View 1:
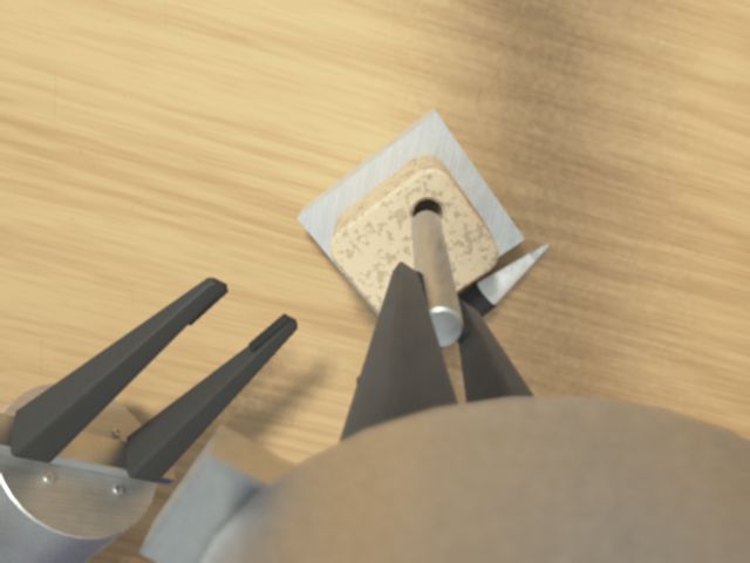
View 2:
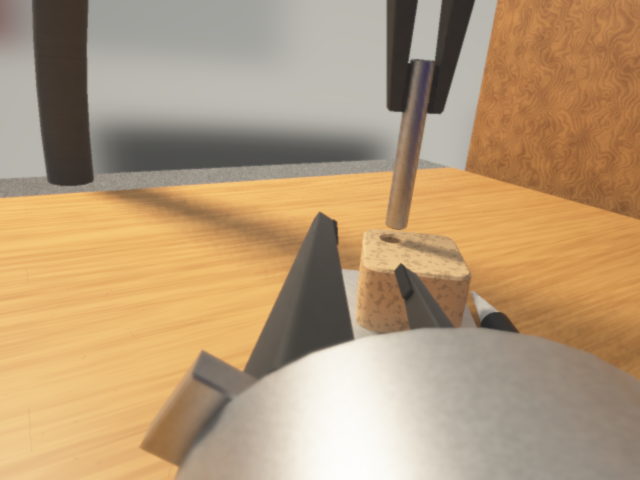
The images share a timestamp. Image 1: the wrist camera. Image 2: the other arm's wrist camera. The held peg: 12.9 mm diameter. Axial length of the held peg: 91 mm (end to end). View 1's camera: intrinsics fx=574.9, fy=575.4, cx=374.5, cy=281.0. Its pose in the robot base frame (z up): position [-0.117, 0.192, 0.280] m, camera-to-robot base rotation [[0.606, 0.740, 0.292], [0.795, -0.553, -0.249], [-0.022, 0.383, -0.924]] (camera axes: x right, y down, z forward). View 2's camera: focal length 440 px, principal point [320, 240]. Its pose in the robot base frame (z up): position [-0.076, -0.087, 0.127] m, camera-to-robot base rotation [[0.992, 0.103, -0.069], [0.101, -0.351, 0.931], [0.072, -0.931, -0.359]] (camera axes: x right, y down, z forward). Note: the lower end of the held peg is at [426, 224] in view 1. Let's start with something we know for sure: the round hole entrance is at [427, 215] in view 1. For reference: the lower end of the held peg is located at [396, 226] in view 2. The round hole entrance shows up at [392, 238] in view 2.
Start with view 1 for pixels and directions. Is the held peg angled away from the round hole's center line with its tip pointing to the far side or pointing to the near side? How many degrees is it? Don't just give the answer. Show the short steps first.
If it were straight, the held peg would be seen about 17° from end-on
It's seen about 19° from end-on
Its back end leans 19 - 17 = 2° to the far side, so its tip points to the near side
Final answer: 2 degrees to the near side

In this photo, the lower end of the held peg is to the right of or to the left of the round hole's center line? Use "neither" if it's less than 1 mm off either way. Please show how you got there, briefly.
Tip at [426, 224], round hole at [427, 215]
Gap along the axis ≈ 8.7 mm
Pushed straight in, it lands at [425, 218]
Its miss has a component of 3.4 px left
Scale that way ≈ 2.29 px/mm
Offset = 3.4 / 2.29 = 1.5 mm
Final answer: Left

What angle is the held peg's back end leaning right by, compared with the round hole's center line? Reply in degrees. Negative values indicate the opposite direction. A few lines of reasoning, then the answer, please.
Tip at [426, 224]
50 mm back along its center line: [432, 271]
If it were straight, that would be at [435, 266]
The difference has a component of 3.1 px left
At about 2.91 px/mm, that's 3.1 / 2.91 = 1.1 mm
Its back end leans asin(1.1 / 50) = 1° that way, so its tip points right
Final answer: -1
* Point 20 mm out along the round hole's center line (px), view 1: [430, 228]
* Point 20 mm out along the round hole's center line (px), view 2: [397, 206]
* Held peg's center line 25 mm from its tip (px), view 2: [402, 185]
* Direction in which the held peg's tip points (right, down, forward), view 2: [-0.08, 0.92, 0.39]
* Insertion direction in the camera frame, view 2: [-0.07, 0.93, 0.36]
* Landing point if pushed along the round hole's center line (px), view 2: [394, 239]

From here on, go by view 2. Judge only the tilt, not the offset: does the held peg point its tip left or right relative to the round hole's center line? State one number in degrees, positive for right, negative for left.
-1

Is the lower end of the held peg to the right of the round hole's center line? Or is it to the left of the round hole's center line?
Right
